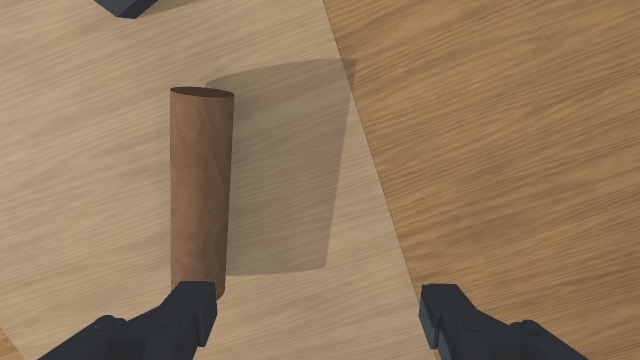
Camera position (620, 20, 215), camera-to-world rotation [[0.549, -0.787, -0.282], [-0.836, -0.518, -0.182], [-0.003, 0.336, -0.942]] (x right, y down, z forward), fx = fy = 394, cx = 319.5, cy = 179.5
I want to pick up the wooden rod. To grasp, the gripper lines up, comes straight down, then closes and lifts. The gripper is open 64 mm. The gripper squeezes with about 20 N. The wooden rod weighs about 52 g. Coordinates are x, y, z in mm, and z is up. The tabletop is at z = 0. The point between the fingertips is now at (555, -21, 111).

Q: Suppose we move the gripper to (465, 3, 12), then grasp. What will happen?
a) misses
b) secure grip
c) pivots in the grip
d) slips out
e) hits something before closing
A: b

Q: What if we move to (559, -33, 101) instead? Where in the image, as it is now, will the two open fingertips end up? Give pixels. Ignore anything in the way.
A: (259, 287) and (447, 289)

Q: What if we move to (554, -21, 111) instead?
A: (215, 299) and (417, 302)

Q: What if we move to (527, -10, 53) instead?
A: (196, 253) and (332, 254)

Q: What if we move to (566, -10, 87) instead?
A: (218, 222) and (396, 224)
